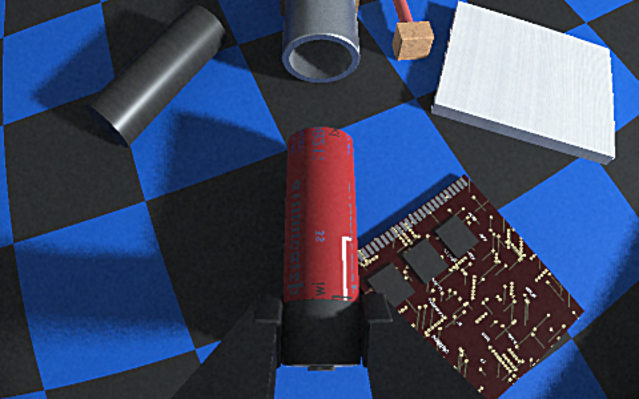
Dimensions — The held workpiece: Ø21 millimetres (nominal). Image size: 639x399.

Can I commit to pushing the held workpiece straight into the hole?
Yes. It's lined up and straight, so guide it straight in.
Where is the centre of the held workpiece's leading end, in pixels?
[320, 142]
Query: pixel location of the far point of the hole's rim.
[320, 78]
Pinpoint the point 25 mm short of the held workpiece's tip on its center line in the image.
[320, 215]
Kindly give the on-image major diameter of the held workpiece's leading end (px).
65
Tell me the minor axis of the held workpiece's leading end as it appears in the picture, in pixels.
31
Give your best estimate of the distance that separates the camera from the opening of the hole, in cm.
17.2 cm
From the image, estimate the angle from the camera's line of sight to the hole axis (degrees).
51
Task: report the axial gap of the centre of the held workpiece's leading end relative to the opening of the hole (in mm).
34.0
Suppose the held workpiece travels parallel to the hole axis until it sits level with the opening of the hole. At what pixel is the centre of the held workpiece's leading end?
[319, 60]
